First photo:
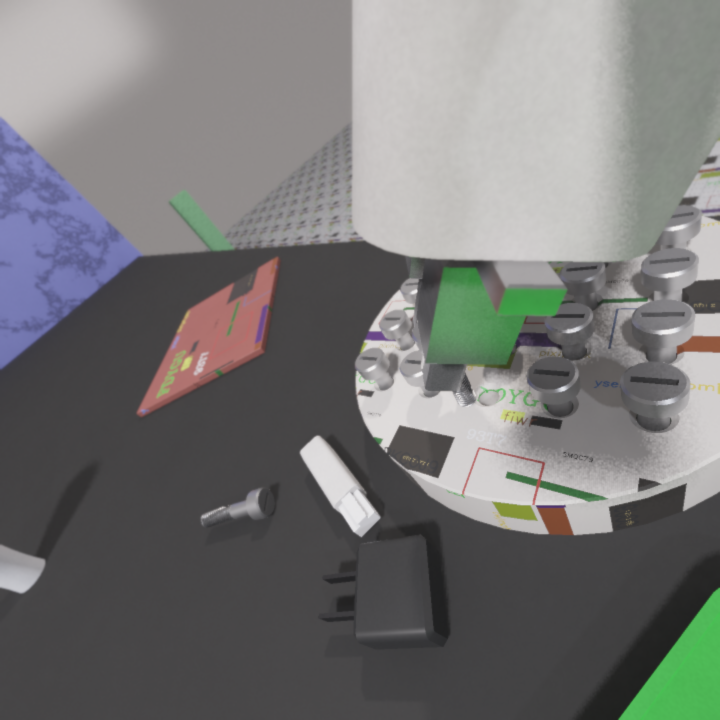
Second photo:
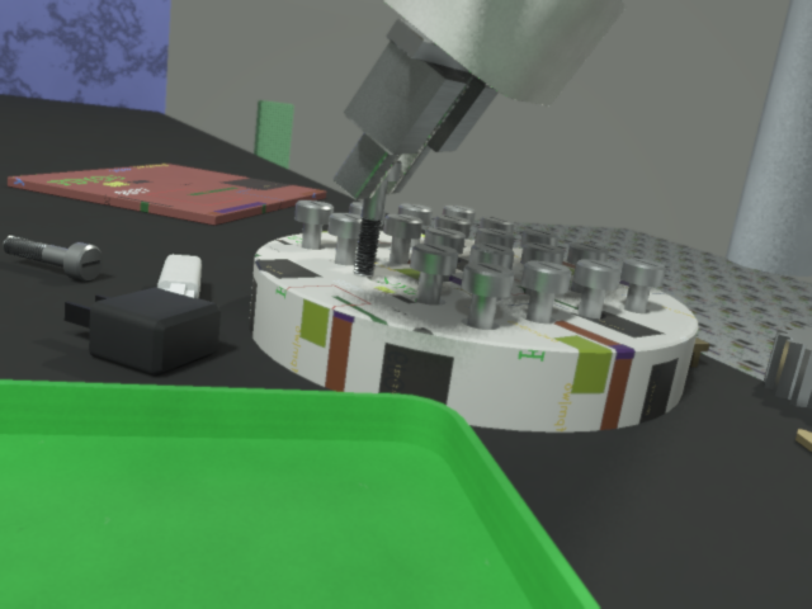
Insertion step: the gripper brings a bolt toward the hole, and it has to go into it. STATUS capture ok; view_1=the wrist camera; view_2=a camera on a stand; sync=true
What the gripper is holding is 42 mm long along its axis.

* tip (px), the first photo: (466,399)
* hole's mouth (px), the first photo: (487,394)
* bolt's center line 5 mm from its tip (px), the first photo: (463,392)
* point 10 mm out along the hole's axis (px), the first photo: (480,379)
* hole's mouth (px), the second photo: (383,279)
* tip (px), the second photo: (363,274)
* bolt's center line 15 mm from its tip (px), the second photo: (369,233)
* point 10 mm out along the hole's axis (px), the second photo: (387,252)
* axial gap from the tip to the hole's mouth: 0.000 m
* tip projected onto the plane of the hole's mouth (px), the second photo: (363,274)
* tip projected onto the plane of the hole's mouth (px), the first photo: (467,400)

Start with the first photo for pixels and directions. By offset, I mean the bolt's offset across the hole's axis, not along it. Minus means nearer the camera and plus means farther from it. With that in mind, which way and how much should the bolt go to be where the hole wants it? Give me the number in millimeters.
-2 mm

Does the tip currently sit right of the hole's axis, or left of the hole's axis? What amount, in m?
0.008 m left
